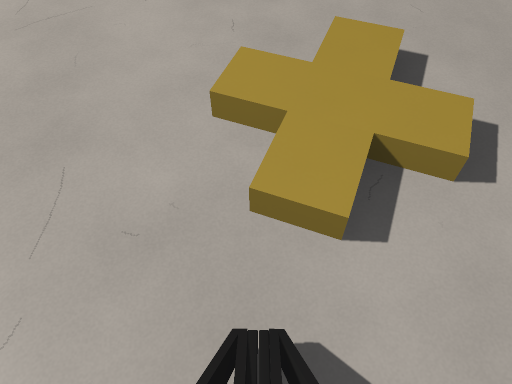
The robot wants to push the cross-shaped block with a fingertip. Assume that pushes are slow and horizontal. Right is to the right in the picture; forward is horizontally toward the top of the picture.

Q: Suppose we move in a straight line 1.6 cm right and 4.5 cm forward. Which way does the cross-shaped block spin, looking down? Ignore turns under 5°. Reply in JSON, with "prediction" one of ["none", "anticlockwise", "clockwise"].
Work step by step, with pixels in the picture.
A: The push goes from [258, 341] to [315, 173].
In the picture, it goes mostly up.
The center of mass is at [337, 107].
The push's line passes through the center of mass.
Pushing up, through the center of mass, slides it with almost no turn.
Answer: {"prediction": "none"}

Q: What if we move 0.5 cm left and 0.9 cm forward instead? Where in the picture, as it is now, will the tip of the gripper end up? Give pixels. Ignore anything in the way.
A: [236, 298]
